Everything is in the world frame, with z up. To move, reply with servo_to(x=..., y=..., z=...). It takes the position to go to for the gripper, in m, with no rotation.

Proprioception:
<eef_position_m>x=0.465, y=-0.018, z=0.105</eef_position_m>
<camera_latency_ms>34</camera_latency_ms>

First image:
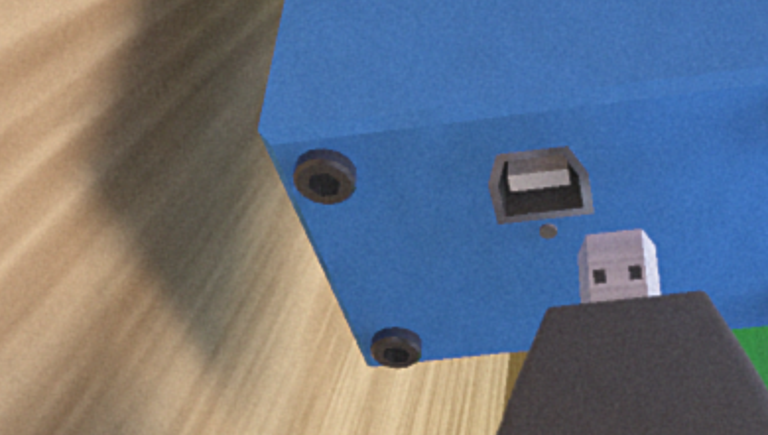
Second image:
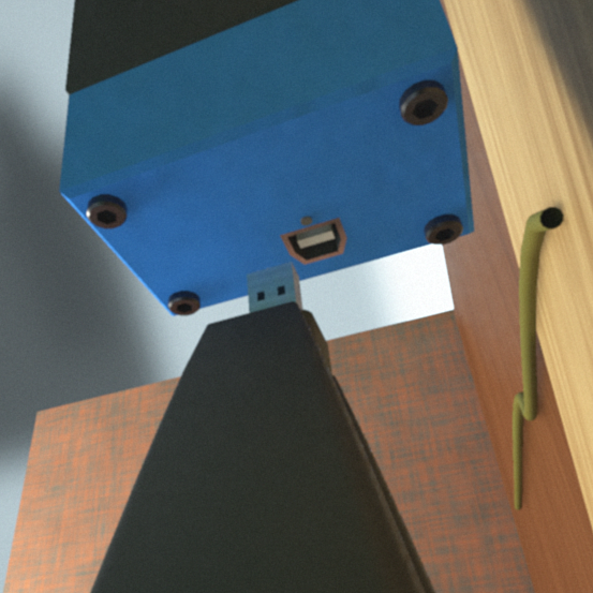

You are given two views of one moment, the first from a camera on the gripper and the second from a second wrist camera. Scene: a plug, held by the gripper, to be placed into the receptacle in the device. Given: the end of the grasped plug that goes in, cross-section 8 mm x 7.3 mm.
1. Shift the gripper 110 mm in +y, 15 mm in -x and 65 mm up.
servo_to(x=0.450, y=0.092, z=0.170)
